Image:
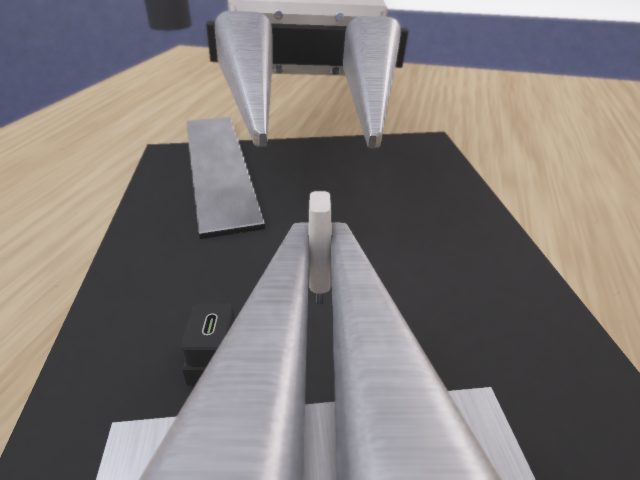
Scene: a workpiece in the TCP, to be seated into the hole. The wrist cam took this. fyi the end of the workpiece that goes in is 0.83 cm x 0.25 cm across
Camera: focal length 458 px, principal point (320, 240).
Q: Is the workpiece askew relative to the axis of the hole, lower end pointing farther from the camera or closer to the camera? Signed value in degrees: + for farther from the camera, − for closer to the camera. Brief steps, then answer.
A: If it were straight, the workpiece would be seen about 47° from end-on
It's seen about 47° from end-on
Its top leans 47 - 47 = 0°
Final answer: 0
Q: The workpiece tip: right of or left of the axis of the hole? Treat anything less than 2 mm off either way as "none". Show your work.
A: Lower end at (320, 296), hole at (209, 324)
Gap along the axis ≈ 8.0 mm
Pushed straight in, it lands at (320, 313)
Its miss has a component of 110.6 px right
Scale that way ≈ 2.96 px/mm
Offset = 110.6 / 2.96 = 37.4 mm
Final answer: right
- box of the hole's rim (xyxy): [203, 314, 216, 334]
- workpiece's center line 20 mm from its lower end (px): (320, 249)
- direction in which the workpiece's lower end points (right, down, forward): [0.00, 0.81, 0.59]
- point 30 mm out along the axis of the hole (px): (195, 254)
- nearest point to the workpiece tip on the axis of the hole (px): (206, 307)
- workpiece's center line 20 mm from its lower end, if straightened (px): (320, 249)
